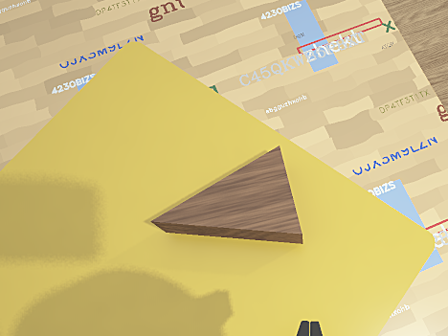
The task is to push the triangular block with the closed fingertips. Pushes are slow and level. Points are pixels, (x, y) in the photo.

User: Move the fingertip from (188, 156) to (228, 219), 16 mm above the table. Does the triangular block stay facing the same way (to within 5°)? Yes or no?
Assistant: No
